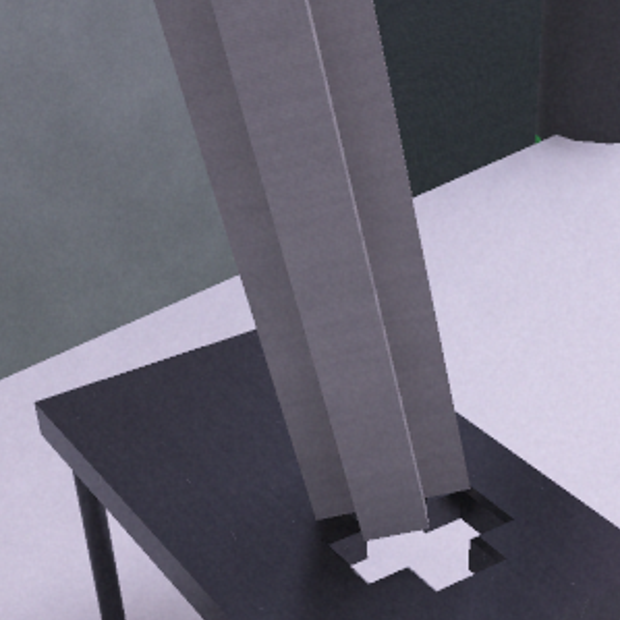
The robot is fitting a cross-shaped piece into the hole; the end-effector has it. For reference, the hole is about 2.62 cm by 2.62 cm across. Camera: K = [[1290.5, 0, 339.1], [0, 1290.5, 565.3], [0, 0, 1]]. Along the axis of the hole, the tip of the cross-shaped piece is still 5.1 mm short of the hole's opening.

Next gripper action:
Tilt the cross-shaped piece's top 10.6 deg to the right and 4.9 deg away from the viewer, pivoting on its lower end. Twist it 30.6 deg anticlockwise, as seen from its top. Shift the cross-shaped piece 0.0044 m to the right and 0.0051 m toward the viewer. Then push it straight in.
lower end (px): (390, 484)
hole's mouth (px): (417, 529)
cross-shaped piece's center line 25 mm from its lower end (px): (357, 355)
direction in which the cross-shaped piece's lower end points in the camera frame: [0.22, 0.71, 0.67]
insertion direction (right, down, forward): [0.03, 0.78, 0.62]
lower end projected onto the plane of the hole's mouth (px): (390, 510)
